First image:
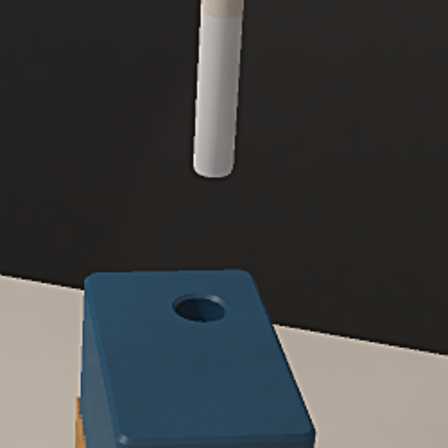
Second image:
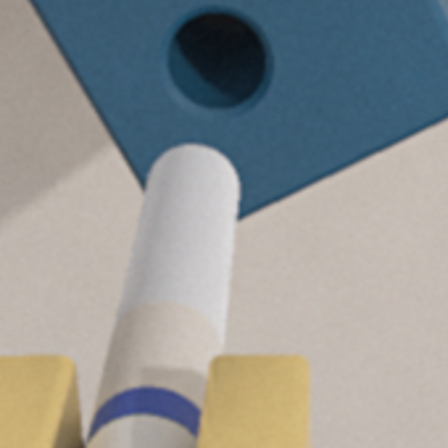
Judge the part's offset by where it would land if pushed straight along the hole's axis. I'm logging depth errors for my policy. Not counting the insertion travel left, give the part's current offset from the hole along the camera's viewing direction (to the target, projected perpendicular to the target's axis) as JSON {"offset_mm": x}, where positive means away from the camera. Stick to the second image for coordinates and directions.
{"offset_mm": 2}
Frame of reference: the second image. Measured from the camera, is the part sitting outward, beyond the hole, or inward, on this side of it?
Outward
